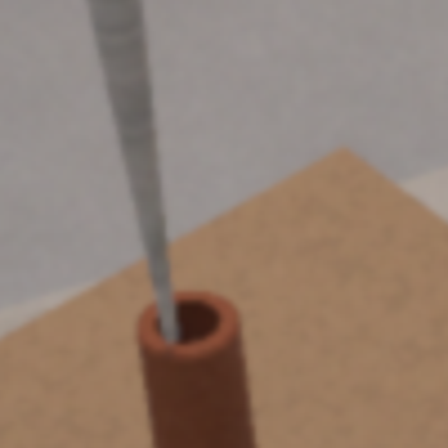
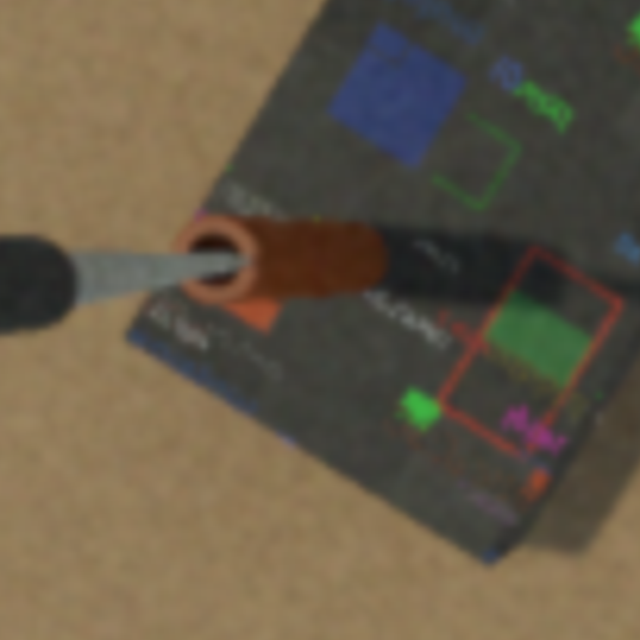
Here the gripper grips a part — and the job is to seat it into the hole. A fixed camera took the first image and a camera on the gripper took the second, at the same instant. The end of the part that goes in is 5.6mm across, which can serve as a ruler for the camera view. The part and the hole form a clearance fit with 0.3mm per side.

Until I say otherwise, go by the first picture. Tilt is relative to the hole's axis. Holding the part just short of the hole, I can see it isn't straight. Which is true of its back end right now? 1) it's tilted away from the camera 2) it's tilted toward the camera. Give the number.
1

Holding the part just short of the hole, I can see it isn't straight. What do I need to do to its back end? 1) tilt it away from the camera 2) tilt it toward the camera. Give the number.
2

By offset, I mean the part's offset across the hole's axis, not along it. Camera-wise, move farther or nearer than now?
Farther

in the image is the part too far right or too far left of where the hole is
too far left

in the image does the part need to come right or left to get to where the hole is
right
